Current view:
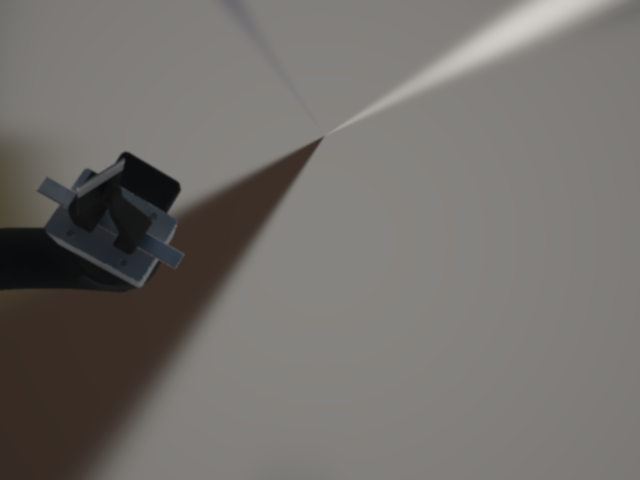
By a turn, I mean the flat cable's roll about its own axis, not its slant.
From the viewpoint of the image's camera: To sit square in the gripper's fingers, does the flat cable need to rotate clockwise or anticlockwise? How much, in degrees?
19.5° anticlockwise
